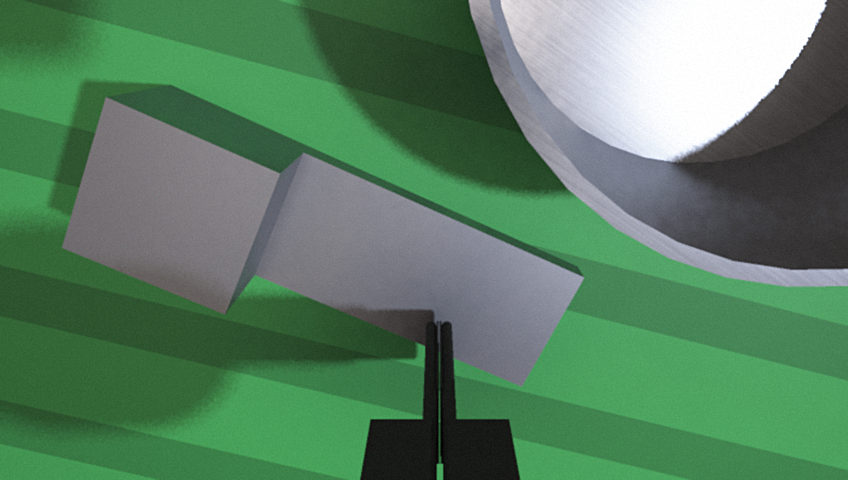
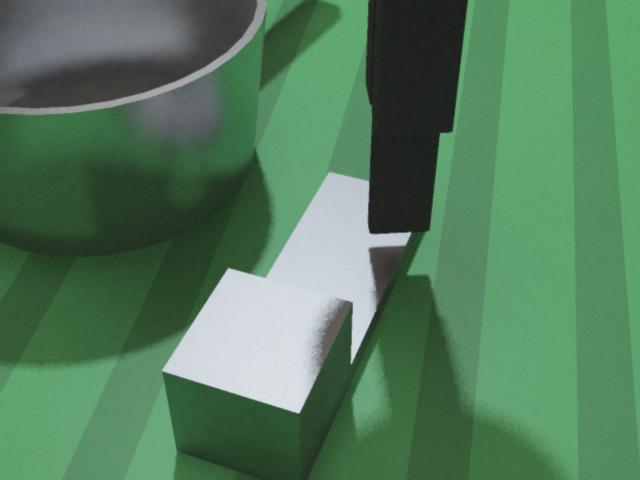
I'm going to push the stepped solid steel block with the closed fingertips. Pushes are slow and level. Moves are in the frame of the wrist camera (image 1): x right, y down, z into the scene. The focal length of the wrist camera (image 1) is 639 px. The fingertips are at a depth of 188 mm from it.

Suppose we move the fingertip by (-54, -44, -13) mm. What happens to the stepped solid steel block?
It slides along with almost no turn.

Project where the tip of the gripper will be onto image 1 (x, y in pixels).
(244, 203)

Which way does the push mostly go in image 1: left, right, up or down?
left
